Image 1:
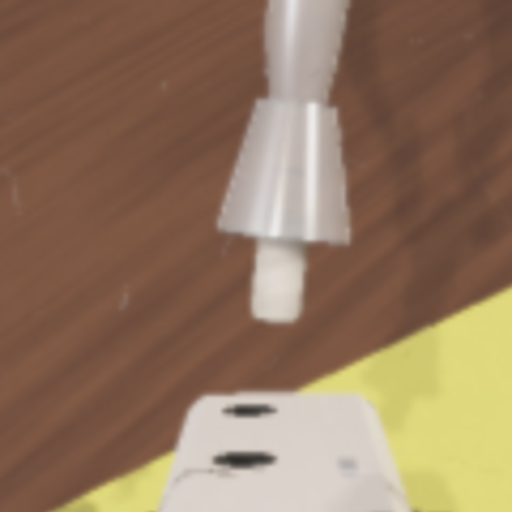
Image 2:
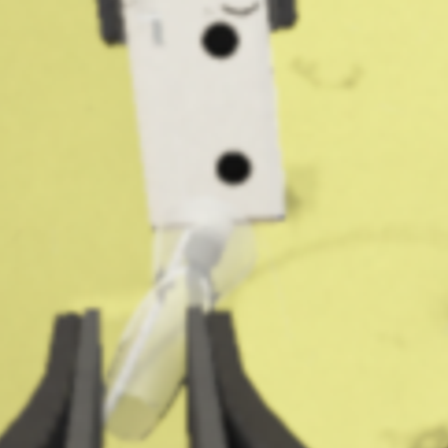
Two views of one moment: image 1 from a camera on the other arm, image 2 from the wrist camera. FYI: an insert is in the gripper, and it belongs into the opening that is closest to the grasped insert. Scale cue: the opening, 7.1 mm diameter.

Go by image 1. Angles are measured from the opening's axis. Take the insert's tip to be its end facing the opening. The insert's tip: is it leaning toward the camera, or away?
toward
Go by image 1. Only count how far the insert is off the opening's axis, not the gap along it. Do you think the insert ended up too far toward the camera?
No
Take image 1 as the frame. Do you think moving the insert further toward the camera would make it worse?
No
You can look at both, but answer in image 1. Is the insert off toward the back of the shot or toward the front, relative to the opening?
Toward the back
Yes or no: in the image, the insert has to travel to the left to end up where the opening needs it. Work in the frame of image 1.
Yes
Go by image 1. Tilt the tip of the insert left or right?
Right
